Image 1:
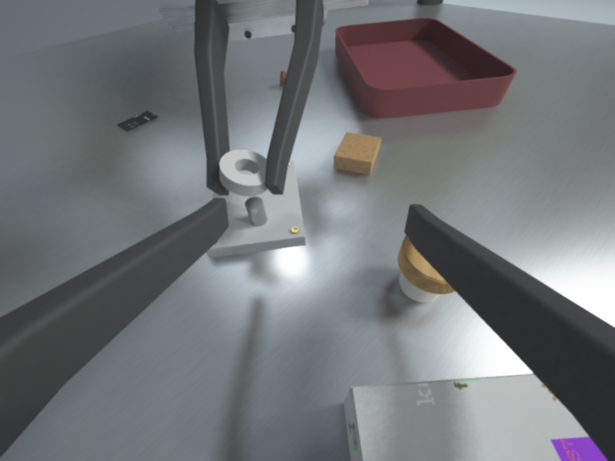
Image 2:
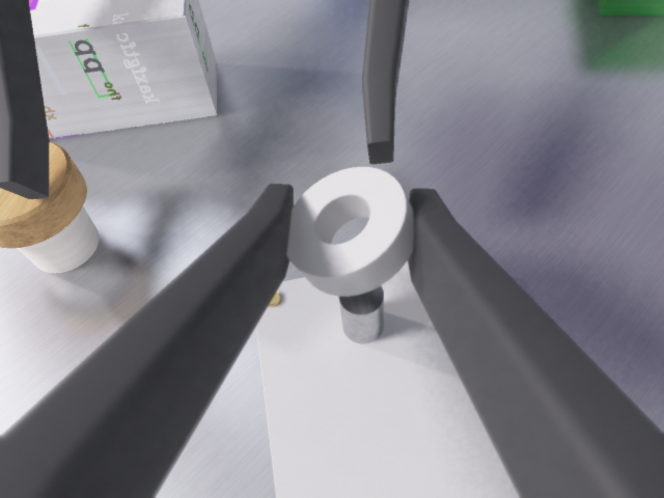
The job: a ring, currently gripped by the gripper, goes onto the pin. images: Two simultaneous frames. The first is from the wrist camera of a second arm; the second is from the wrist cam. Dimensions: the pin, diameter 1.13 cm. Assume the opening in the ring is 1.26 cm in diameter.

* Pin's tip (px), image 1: (253, 202)
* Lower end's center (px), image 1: (245, 178)
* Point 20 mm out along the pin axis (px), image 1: (245, 177)
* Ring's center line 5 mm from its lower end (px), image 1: (246, 171)
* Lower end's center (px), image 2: (357, 240)
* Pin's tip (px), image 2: (361, 294)
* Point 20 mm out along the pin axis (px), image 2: (358, 248)
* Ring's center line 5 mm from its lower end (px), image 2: (348, 228)
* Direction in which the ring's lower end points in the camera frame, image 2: [0.41, 0.53, 0.74]
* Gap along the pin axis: 20.9 mm
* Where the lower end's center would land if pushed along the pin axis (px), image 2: (360, 289)
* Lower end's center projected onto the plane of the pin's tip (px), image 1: (253, 204)

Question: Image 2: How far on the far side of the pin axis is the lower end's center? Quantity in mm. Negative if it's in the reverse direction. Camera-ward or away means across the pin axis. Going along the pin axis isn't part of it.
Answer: +1.5

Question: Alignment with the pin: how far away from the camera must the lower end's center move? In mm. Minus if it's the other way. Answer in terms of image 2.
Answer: -1.5

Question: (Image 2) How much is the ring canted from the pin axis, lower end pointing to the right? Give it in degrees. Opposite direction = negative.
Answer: +20.0

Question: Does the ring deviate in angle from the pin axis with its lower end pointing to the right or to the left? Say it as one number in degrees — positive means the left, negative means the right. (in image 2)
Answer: -20.0

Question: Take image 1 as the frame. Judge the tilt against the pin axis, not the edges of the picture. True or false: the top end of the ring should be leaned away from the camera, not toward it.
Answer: True

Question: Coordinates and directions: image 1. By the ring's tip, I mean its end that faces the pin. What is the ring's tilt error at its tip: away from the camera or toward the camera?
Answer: The tip is off by 8.8° away from the camera.

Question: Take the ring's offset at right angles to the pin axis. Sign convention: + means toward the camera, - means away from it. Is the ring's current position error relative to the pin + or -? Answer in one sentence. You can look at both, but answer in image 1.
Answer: The error is +.

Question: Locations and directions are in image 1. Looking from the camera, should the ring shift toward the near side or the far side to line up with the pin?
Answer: Far side
